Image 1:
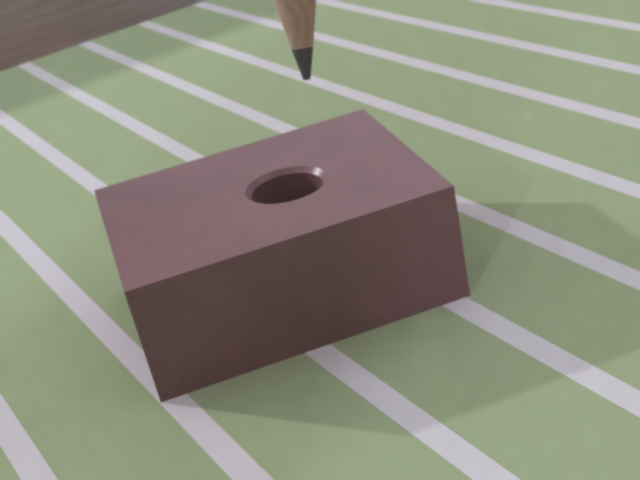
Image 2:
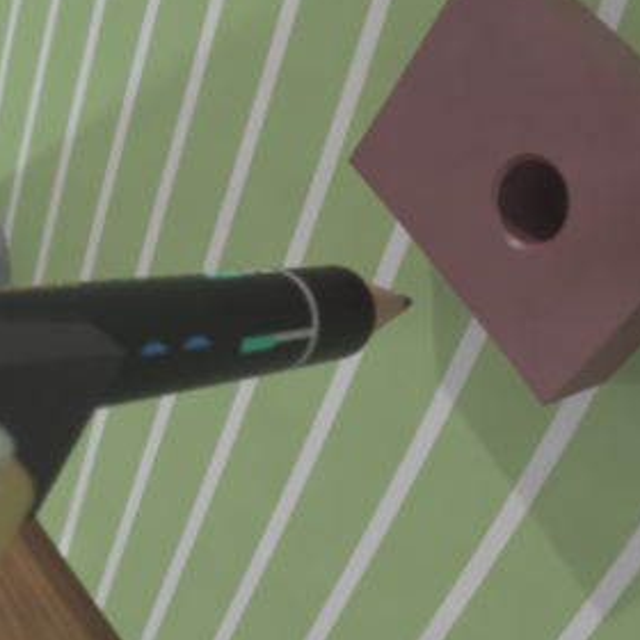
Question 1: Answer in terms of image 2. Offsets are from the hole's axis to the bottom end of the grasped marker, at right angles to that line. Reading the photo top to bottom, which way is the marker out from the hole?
Toward the bottom
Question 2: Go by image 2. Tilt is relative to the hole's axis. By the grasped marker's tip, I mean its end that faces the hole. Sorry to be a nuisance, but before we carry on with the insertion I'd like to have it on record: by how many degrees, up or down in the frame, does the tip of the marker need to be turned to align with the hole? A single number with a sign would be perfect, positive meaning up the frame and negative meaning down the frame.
+2°
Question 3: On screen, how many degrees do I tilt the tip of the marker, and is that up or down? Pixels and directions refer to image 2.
2°, up
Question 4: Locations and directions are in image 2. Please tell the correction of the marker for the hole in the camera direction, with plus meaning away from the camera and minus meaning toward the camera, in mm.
-11.2 mm
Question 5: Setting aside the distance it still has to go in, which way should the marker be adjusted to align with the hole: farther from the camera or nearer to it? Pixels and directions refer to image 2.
Nearer
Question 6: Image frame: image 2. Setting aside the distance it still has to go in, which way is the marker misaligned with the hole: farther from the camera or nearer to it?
Farther
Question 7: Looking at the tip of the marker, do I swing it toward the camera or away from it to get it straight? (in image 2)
Toward
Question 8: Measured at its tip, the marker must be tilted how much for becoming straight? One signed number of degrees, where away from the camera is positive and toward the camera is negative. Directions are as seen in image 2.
-12°
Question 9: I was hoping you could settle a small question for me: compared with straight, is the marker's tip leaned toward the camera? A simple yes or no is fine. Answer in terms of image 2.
No
